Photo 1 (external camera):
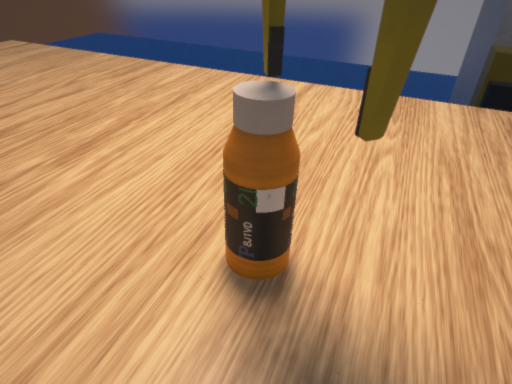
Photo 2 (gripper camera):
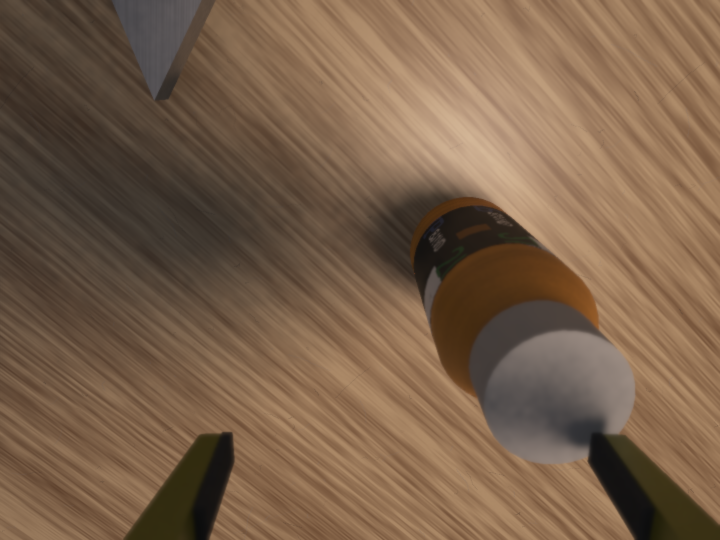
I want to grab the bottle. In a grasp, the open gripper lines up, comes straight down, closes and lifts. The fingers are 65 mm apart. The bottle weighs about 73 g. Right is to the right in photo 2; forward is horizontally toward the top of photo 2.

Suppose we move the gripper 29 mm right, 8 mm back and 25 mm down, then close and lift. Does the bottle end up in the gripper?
No.

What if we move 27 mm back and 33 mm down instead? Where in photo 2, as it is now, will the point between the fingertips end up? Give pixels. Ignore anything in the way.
(397, 461)

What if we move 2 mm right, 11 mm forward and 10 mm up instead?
(430, 421)
